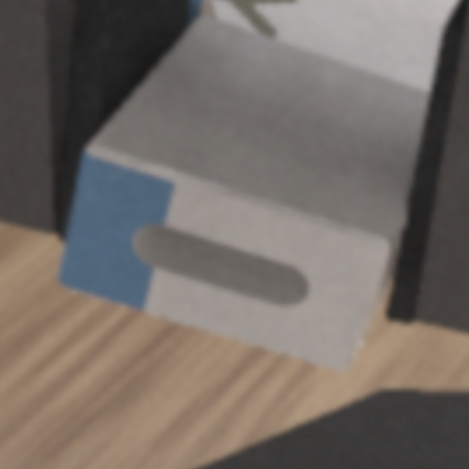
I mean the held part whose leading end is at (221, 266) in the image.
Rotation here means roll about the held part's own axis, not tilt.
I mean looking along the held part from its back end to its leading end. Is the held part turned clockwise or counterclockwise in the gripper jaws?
Counterclockwise

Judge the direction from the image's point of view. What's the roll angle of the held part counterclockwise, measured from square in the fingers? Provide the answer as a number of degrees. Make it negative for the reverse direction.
-5.5
